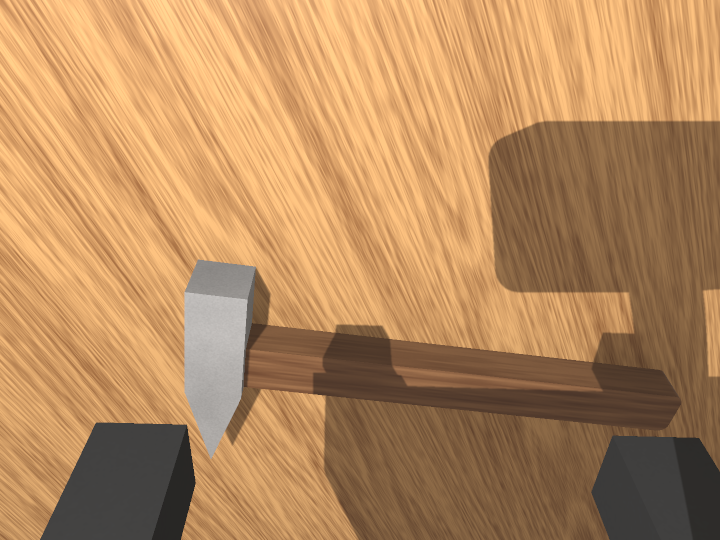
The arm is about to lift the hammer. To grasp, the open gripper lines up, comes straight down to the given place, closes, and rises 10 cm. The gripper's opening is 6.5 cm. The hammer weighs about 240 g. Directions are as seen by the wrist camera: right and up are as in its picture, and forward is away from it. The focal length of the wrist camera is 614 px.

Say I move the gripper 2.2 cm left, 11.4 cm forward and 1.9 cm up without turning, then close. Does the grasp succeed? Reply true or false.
false

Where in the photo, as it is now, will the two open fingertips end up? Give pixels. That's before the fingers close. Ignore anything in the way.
(219, 297) and (408, 303)

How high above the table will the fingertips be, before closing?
1.5 cm
